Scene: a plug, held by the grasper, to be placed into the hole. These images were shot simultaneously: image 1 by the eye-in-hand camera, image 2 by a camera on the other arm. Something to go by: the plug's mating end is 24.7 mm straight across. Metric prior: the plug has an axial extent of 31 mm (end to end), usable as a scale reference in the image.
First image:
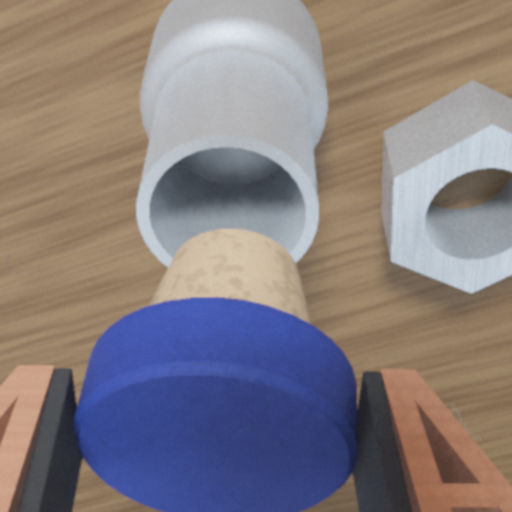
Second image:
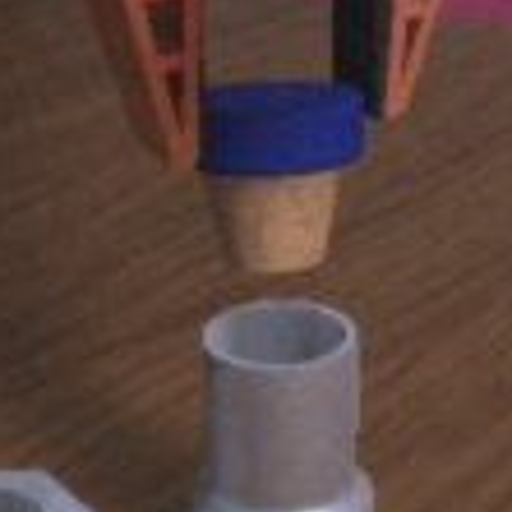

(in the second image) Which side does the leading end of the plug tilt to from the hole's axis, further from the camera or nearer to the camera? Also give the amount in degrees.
8° nearer
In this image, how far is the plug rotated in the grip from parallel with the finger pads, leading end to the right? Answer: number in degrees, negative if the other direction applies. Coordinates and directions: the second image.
-5
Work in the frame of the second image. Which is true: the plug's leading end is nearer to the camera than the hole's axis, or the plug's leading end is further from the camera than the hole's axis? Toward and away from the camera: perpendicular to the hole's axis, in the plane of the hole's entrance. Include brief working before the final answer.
The second image: leading end at [273, 257], hole at [279, 334]
The first image: leading end at [234, 276], hole at [227, 216]
Let g be the gap along the axis, d the offset away from the second image's camera, and s the offset to the right in the second image
s ≈ -0.9 mm
In the second image it looks 14.3 mm out along the axis: 0.89 g + 0.45 d = 14.3
In the first image it looks 1.6 mm across the axis (right is positive): -0.46 d - 0.89 s = 1.6
Solving: g = 16.9 mm, d = -1.7 mm
=> nearer
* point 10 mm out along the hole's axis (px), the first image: [225, 253]
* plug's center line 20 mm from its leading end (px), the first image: [222, 387]
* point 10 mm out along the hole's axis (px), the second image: [279, 287]
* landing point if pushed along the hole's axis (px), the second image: [275, 338]
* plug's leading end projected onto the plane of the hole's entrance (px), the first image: [237, 211]
